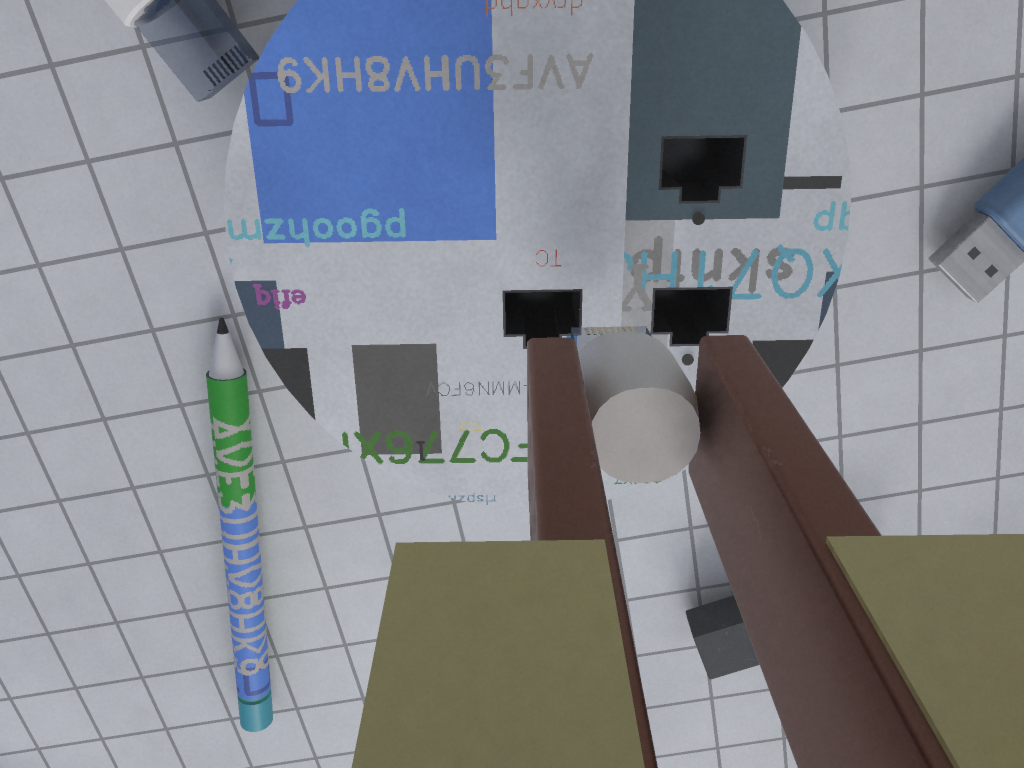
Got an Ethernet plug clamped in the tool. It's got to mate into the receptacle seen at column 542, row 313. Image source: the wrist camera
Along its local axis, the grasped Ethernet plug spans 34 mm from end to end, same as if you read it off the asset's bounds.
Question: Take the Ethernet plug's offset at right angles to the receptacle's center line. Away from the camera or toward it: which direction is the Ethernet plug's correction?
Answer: Toward the camera.
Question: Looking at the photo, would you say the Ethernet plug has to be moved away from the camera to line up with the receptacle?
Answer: No
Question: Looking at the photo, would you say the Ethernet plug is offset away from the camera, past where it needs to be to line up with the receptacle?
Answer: Yes
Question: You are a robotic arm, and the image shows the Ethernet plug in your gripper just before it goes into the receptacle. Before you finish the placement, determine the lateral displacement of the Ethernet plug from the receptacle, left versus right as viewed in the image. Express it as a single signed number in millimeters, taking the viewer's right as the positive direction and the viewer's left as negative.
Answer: +9.0 mm
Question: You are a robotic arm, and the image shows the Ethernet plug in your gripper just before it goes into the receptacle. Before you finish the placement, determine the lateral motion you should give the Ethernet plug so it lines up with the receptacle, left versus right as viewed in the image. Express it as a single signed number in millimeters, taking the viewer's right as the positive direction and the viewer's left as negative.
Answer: -9.0 mm
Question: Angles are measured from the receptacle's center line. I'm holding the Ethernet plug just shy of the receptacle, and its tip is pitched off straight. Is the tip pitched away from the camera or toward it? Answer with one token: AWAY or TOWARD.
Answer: AWAY
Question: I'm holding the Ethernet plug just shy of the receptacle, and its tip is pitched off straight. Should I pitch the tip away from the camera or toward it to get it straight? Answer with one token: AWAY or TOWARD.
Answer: TOWARD
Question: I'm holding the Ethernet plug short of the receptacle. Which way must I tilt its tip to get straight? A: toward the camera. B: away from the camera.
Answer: A
